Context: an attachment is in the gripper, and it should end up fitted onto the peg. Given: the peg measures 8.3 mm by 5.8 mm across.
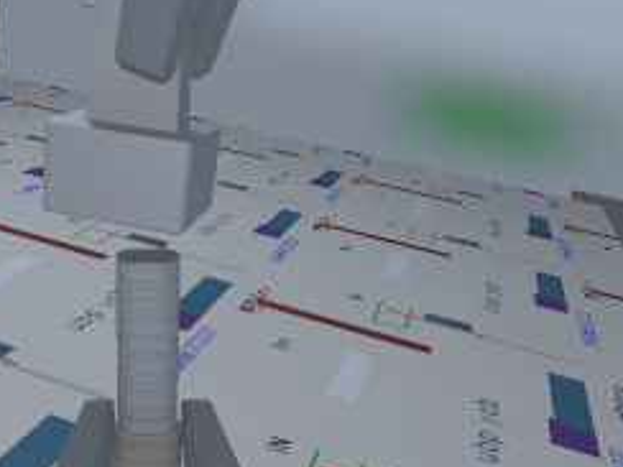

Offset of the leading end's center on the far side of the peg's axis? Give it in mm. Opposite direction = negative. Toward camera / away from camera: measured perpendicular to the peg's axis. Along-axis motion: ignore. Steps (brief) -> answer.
Leading end at (130,208), peg at (147,255)
Gap along the axis ≈ 5.5 mm
Pushed straight on, it lands at (130,248)
Its miss has a component of 7.7 px away from the camera
Scale that way ≈ 2.47 px/mm
Offset = 7.7 / 2.47 = 3.1 mm
So: 3.1
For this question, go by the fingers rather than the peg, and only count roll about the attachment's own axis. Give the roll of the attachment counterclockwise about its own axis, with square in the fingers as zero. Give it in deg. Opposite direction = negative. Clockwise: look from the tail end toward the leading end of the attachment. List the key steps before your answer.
Across its leading end, its midline runs from (64,196) to (198,220)
Square in the fingers, that would run from (71,193) to (193,224)
So it's rolled about 12° counterclockwise
So: 12
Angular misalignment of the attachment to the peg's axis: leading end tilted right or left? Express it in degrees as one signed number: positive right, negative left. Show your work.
Leading end at (130,208)
10 mm back along its center line: (136,131)
If it were straight, that would be at (129,131)
The difference has a component of 7.4 px right
At about 7.95 px/mm, that's 7.4 / 7.95 = 0.9 mm
Its tail end leans asin(0.9 / 10) = 5° that way, so its leading end points left
So: -5
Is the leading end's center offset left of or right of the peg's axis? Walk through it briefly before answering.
Leading end at (130,208), peg at (147,255)
Gap along the axis ≈ 5.5 mm
Pushed straight on, it lands at (130,248)
Its miss has a component of 17.3 px left
Scale that way ≈ 7.64 px/mm
Offset = 17.3 / 7.64 = 2.3 mm
So: Left
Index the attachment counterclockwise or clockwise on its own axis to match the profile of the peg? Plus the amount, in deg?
18° counterclockwise
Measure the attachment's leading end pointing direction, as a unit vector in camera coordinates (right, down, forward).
[-0.09, 0.93, 0.36]
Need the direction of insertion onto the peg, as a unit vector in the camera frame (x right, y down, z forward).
[0.00, 0.93, 0.36]
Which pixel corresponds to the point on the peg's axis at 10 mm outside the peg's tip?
(147,180)
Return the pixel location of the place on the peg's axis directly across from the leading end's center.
(147,215)
